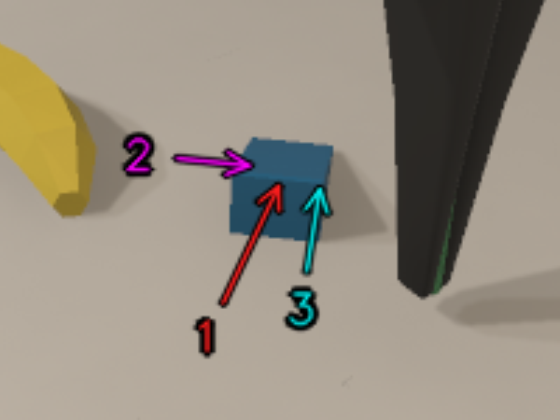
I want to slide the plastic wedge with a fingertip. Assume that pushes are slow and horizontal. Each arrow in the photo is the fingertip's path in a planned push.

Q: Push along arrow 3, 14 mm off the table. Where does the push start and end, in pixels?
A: From [306, 271] to [319, 189]

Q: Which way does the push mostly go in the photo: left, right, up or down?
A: up

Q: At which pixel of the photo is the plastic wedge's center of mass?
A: [282, 182]

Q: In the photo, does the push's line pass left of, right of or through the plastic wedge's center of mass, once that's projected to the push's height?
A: Right of it

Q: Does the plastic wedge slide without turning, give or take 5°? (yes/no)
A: no
